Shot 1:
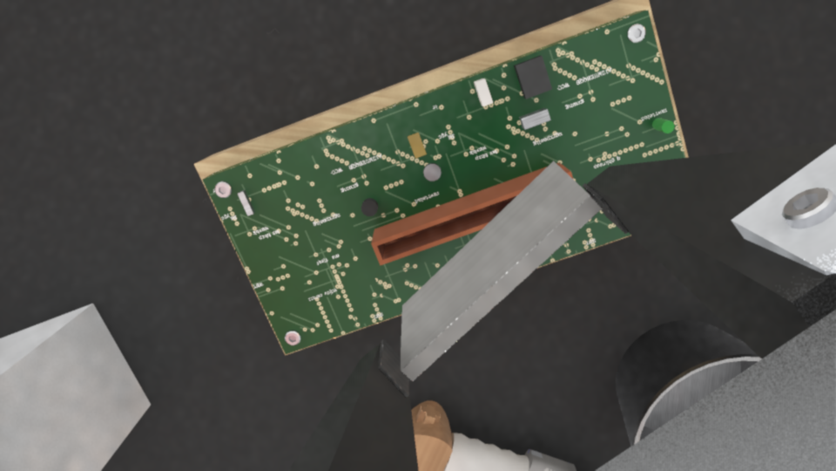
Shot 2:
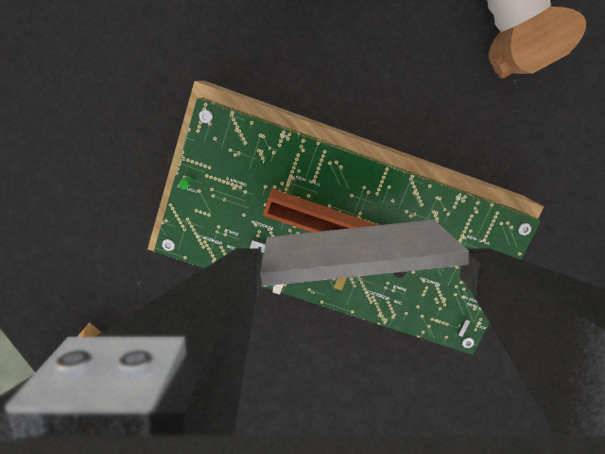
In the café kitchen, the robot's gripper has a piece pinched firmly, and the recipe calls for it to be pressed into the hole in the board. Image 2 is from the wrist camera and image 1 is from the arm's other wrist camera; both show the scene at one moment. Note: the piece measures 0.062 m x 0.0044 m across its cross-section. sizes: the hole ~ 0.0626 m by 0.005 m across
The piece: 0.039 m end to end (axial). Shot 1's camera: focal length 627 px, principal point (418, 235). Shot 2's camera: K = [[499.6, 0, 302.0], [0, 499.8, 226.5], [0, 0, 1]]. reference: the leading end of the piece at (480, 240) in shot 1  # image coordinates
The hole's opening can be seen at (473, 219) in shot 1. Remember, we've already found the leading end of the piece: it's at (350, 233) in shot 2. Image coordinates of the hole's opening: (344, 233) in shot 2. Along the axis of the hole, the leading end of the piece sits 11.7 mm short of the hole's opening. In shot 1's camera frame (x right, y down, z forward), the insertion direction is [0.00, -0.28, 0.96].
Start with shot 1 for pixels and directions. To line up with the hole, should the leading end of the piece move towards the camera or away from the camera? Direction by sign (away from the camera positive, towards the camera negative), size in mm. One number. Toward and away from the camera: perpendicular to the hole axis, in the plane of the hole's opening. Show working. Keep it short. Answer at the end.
Shot 1: leading end at (480, 240), hole at (473, 219)
Shot 2: leading end at (350, 233), hole at (344, 233)
Let g be the gap along the axis, d the offset away from shot 1's camera, and s the offset to the right in shot 1
s ≈ 0.0 mm
In shot 1 it looks 6.5 mm out along the axis: 0.27 g + 0.96 d = 6.5
In shot 2 it looks 0.9 mm out along the axis: 0.31 g - 0.76 d - 0.57 s = 0.9
Solving: g = 11.5 mm, d = 3.5 mm
=> -3.5
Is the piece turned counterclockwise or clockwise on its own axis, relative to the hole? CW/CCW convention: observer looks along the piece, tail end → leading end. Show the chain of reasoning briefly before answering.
Across its leading end, its midline runs from (407, 309) to (558, 166)
Matched to the hole, that would run from (382, 275) to (581, 204)
So it's rolled about 25° counterclockwise
=> Counterclockwise
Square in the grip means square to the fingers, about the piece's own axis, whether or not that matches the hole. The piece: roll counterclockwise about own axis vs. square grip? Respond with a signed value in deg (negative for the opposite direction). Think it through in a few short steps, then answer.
Across its leading end, its midline runs from (407, 309) to (558, 166)
Square in the fingers, that would run from (400, 302) to (565, 174)
So it's rolled about 6° counterclockwise
=> 6
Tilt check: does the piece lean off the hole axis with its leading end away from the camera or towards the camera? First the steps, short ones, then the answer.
Leading end at (480, 240)
30 mm back along its center line: (492, 279)
If it were straight, that would be at (491, 275)
The difference has a component of 3.9 px away from the camera
At about 3.76 px/mm, that's 3.9 / 3.76 = 1.0 mm
Its tail end leans asin(1.0 / 30) = 2° that way, so its leading end points towards the camera
=> Towards
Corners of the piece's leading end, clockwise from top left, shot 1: (402, 305), (553, 160), (563, 171), (412, 314)
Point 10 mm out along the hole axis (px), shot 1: (476, 228)
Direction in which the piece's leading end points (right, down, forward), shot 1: [-0.01, -0.31, 0.95]
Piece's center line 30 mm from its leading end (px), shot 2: (360, 259)
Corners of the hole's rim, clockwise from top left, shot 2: (271, 201), (419, 252), (415, 263), (267, 213)
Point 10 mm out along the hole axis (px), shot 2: (346, 240)
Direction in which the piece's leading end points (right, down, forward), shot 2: [-0.01, -0.25, 0.97]
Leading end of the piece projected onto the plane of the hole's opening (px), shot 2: (347, 225)
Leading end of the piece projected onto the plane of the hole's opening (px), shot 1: (476, 229)
